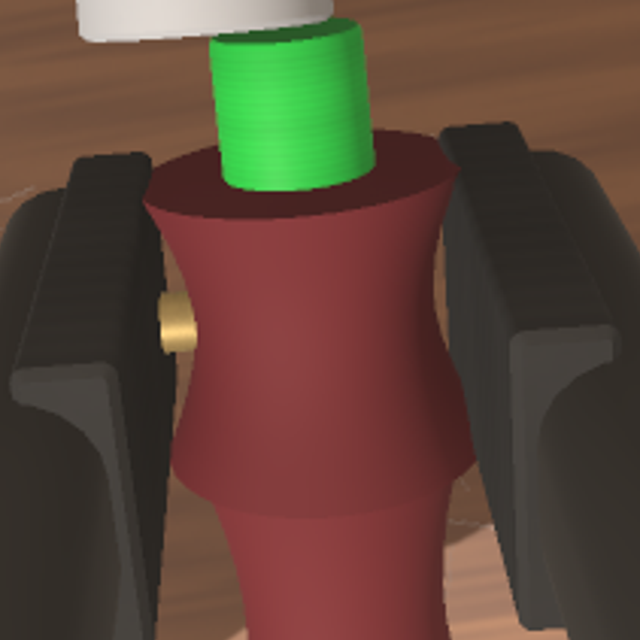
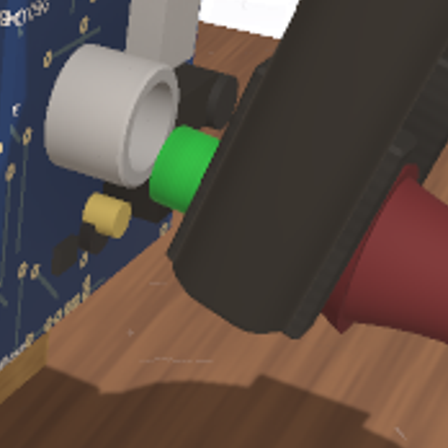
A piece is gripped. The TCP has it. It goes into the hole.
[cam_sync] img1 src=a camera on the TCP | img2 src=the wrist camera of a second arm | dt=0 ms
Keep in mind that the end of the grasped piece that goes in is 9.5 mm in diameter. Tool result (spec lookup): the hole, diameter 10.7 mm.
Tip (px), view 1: x=284, y=30
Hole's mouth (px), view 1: x=207, y=29
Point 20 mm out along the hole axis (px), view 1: x=237, y=374
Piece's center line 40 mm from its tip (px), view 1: x=346, y=628
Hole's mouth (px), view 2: x=151, y=127
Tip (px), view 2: x=167, y=162
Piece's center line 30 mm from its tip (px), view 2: x=407, y=262
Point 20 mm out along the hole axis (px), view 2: x=315, y=176
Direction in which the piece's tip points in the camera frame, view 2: [-0.83, -0.40, 0.38]
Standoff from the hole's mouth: 1 mm
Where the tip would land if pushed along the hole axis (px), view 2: x=162, y=160
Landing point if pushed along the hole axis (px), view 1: x=283, y=19

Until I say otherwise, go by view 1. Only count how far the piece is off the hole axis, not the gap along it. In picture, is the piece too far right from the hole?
Yes

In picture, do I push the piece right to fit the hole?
No

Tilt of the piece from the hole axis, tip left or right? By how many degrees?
Left, 1°

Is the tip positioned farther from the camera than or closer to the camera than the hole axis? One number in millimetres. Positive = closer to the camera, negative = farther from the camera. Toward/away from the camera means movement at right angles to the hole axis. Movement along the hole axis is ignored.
-6

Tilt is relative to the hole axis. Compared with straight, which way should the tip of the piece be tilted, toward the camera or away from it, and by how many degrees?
Away from the camera, 6°

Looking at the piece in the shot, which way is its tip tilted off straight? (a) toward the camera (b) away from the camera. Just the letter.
a
